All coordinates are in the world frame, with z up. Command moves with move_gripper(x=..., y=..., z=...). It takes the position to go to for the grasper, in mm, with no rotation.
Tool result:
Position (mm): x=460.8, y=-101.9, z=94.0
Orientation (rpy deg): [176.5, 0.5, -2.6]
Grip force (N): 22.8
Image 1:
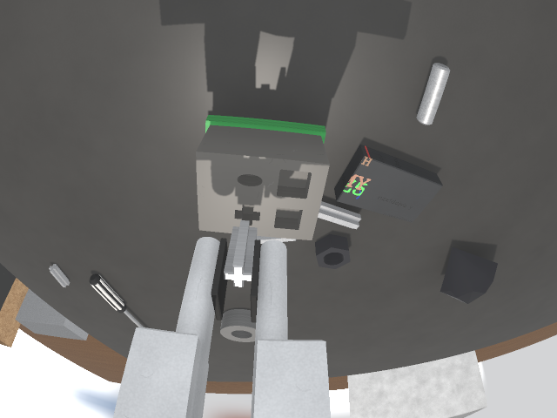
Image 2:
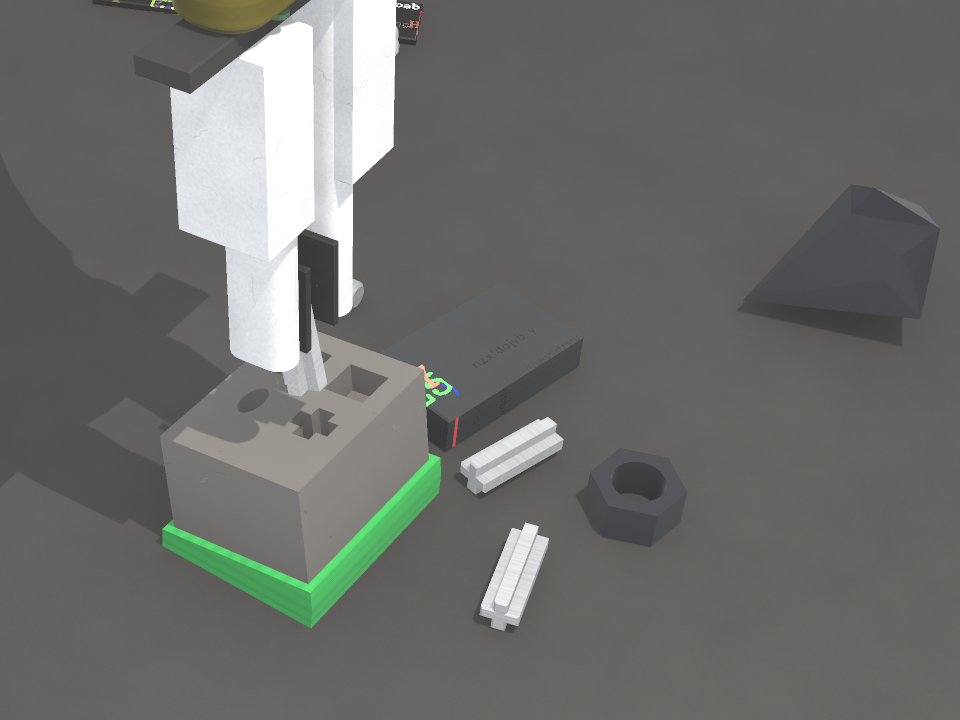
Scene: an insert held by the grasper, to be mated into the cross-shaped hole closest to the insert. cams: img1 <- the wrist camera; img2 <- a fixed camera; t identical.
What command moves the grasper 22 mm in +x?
move_gripper(x=482.8, y=-101.9, z=94.0)
